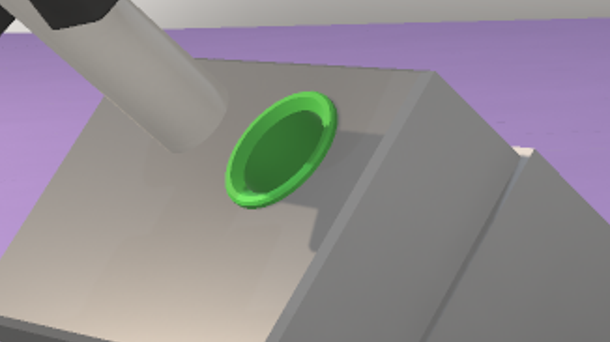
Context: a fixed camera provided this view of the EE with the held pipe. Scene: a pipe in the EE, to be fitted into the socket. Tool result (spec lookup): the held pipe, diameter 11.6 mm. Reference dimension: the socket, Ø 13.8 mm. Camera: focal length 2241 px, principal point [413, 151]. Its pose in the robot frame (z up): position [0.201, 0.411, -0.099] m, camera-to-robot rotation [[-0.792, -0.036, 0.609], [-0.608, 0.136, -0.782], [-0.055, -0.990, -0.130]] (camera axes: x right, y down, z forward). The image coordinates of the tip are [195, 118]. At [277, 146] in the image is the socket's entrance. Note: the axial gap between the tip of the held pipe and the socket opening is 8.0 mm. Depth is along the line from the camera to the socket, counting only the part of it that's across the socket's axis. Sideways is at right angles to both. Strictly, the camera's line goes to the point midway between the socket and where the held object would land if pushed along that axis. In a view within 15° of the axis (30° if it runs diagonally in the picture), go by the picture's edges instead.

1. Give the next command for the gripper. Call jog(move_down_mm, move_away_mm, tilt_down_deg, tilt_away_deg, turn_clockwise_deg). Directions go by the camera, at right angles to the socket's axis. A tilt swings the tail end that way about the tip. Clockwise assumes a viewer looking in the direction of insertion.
jog(-4.5, -7.5, 0, 1, 0)
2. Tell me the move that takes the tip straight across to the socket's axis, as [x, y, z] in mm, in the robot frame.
[-8.6, 0.7, 1.2]
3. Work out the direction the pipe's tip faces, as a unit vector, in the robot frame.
[-0.13, -0.73, -0.67]
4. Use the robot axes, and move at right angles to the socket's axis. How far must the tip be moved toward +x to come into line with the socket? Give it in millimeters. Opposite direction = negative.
-8.6
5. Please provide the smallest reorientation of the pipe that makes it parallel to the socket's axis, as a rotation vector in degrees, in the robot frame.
[0, 1, -1]
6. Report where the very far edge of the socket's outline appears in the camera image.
[257, 128]
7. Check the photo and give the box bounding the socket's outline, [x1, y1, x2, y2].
[237, 104, 317, 188]
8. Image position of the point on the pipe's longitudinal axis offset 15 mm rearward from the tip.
[122, 52]
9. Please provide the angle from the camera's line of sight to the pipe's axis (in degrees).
59.3
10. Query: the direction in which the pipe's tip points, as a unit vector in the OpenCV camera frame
[0.59, 0.57, 0.58]
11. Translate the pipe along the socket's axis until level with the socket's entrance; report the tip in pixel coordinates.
[233, 151]
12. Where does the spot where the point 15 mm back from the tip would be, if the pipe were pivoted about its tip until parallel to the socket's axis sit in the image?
[121, 52]
